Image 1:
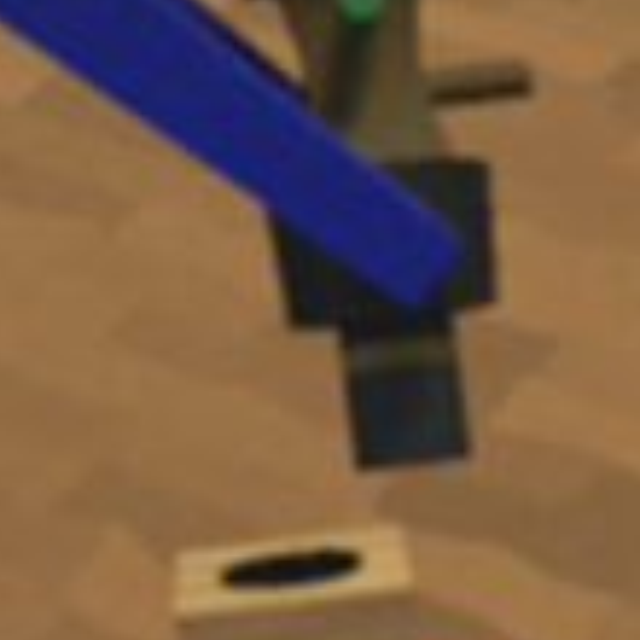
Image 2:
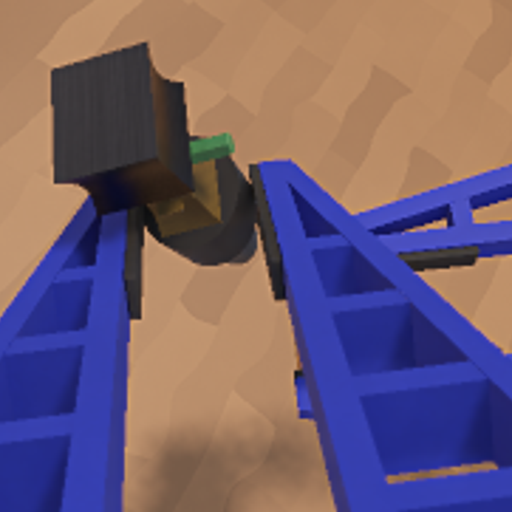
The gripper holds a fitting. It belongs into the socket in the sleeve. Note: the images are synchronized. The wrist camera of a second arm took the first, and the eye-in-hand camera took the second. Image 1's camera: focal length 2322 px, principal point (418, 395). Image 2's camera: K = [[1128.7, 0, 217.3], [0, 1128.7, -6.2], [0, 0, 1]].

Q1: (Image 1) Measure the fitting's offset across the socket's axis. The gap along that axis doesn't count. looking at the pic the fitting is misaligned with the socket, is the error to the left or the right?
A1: to the right
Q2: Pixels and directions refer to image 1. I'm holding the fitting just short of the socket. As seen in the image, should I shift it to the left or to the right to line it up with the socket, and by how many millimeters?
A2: To the left, 8.8 mm
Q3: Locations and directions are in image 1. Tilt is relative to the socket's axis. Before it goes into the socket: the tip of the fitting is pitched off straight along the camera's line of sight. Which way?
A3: Toward the lens
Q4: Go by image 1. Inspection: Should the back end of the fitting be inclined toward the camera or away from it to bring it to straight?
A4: The back end should be inclined 19° toward the camera.
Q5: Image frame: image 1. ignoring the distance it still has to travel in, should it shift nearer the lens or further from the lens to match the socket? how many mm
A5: nearer the lens, 14.0 mm
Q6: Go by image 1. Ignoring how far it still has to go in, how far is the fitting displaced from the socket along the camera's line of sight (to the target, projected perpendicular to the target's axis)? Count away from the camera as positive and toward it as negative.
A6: +14.0 mm
